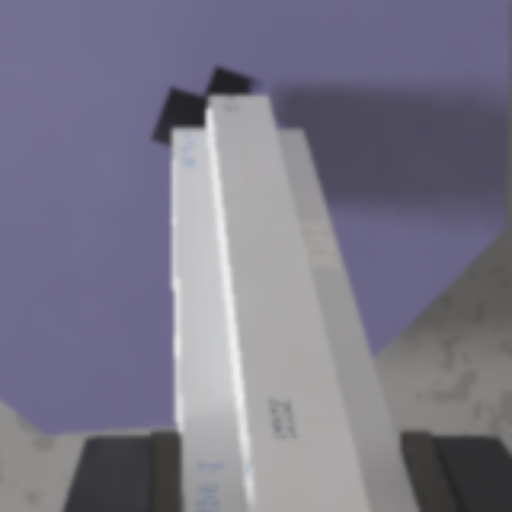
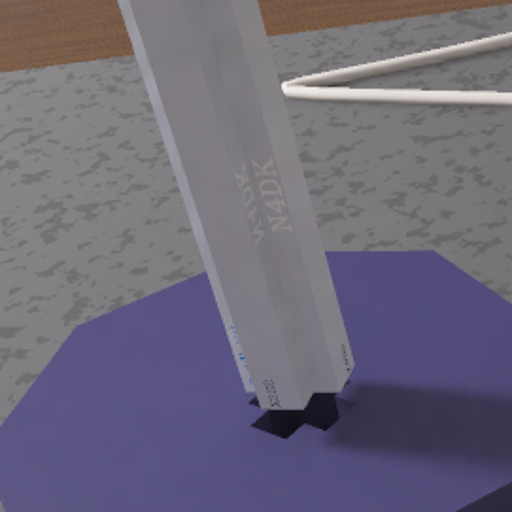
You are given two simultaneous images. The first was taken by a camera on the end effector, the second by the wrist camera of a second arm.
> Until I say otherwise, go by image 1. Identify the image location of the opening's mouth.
[221, 132]
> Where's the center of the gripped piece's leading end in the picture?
[237, 156]
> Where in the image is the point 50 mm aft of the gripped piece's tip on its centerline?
[265, 337]
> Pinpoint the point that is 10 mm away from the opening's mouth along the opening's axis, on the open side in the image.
[228, 159]
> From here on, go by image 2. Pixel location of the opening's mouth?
[301, 403]
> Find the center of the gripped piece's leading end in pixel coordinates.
[300, 380]
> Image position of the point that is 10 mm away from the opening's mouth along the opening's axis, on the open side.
[289, 356]
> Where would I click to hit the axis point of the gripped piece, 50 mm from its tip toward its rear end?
[219, 106]
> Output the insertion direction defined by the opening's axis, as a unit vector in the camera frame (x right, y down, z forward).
[0.16, 0.81, 0.57]
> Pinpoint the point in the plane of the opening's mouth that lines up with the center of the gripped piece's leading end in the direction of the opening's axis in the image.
[307, 407]
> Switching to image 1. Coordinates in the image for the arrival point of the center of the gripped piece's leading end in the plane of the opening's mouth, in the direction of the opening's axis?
[232, 140]
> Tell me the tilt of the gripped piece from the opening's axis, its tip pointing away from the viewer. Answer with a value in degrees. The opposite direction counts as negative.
2
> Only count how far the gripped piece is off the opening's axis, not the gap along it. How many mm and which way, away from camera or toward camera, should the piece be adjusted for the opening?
1.6 mm toward the camera.
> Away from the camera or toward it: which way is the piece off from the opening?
away
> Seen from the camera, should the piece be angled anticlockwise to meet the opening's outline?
No
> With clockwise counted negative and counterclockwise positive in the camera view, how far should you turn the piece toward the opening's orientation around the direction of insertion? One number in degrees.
-20°
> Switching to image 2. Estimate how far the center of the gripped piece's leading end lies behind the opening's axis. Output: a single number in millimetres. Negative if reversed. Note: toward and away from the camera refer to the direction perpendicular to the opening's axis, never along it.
-1.8
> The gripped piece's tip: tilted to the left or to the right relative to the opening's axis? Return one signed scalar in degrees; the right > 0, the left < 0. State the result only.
3
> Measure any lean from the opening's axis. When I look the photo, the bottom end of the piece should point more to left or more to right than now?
left
